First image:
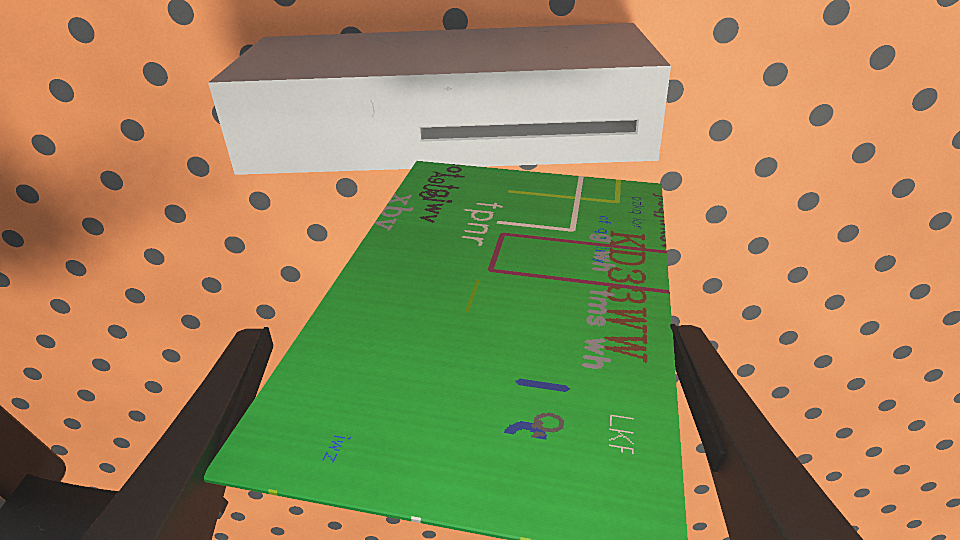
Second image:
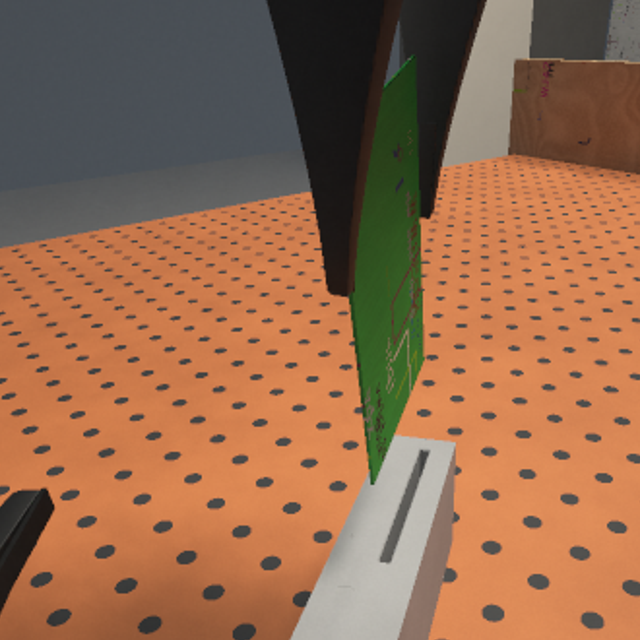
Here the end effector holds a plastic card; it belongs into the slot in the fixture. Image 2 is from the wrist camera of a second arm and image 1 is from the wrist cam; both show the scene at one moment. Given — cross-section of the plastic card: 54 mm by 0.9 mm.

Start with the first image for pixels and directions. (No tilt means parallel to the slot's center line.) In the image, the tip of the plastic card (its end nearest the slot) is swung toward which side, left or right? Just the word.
right
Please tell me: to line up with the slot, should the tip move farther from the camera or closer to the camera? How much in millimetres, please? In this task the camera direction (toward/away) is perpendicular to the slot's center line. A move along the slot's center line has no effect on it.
farther, 1.7 mm
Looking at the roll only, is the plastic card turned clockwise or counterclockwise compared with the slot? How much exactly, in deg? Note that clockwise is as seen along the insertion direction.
clockwise, 2 degrees
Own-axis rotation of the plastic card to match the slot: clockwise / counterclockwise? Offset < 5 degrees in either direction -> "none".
none
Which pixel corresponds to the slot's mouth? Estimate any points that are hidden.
[528, 130]
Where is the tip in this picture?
[535, 173]
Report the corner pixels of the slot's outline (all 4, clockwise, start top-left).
[419, 128], [637, 120], [635, 132], [421, 140]
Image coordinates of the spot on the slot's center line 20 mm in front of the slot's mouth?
[532, 162]
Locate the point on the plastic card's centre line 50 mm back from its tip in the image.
[492, 315]
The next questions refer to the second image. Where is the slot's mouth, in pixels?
[406, 499]
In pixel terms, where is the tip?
[400, 416]
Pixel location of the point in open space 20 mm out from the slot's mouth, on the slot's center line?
[406, 445]
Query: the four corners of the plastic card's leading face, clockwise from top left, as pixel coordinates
[420, 362], [423, 363], [375, 481], [372, 481]
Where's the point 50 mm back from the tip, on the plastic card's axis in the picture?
[389, 258]
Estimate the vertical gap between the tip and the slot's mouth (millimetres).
29.5 mm
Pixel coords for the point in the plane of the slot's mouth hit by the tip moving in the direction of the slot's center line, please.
[401, 498]
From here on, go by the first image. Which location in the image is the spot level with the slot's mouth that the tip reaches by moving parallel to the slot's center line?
[527, 124]
